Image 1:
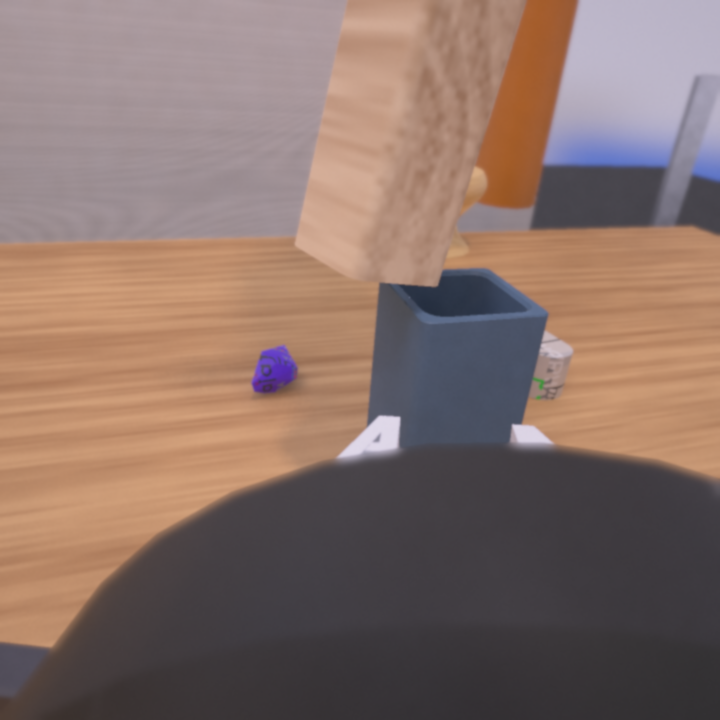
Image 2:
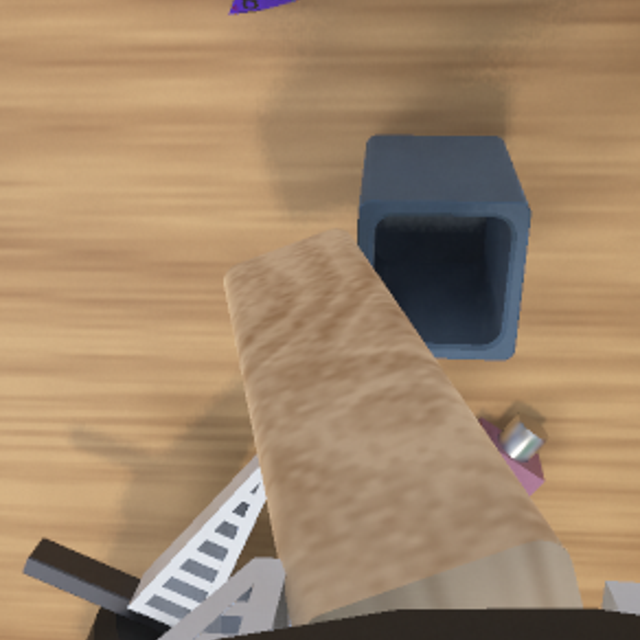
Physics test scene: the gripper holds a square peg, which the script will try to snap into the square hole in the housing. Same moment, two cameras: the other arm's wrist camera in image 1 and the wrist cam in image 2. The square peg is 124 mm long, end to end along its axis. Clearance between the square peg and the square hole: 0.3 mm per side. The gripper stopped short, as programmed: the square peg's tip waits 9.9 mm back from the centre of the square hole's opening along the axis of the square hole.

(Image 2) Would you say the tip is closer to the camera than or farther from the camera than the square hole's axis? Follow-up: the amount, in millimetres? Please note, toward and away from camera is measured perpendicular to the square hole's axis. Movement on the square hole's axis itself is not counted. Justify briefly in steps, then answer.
Image 2: tip at (304, 308), square hole at (439, 283)
Image 1: tip at (365, 264), square hole at (459, 291)
Let g be the gap along the axis, d the offset away from image 2's camera, and s the offset to the right in image 2
s ≈ -29.0 mm
In image 2 it looks 1.7 mm out along the axis: 0.35 g + 0.92 d + 0.17 s = 1.7
In image 1 it looks 3.5 mm out along the axis: 0.94 g - 0.31 d + 0.16 s = 3.5
Solving: g = 9.8 mm, d = 3.5 mm
=> farther, 3.5 mm
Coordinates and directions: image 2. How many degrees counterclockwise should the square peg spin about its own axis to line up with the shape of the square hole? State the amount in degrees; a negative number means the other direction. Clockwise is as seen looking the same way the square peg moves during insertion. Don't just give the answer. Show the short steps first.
Across its tip, its midline runs from (241, 331) to (367, 285)
Matched to the square hole, that would run from (237, 312) to (370, 305)
So it's rolled about 18° counterclockwise
=> -18
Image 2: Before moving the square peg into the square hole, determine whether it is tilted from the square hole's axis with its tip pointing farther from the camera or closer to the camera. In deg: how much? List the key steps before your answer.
If it were straight, the square peg would be seen about 23° from end-on
It's seen about 20° from end-on
Its rear end leans 23 - 20 = 3° closer to the camera, so its tip points farther from the camera
=> farther, 3°
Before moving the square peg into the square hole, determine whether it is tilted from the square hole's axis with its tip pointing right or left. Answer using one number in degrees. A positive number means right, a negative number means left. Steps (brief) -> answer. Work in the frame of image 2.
Tip at (304, 308)
50 mm back along its center line: (342, 401)
If it were straight, that would be at (280, 418)
The difference has a component of 60.7 px right
At about 5.78 px/mm, that's 60.7 / 5.78 = 10.5 mm
Its rear end leans asin(10.5 / 50) = 12° that way, so its tip points left
=> -12
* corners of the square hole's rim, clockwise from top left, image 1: (392, 275), (482, 271), (534, 309), (431, 316)
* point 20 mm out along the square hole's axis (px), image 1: (471, 220)
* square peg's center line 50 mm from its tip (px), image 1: (422, 48)
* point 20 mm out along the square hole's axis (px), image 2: (442, 318)
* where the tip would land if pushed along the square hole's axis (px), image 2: (307, 292)
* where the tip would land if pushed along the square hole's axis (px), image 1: (363, 300)
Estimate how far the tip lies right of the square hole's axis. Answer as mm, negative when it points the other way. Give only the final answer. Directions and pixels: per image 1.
-25.5
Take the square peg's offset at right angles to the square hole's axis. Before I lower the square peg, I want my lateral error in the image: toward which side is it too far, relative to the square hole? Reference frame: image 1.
The left.
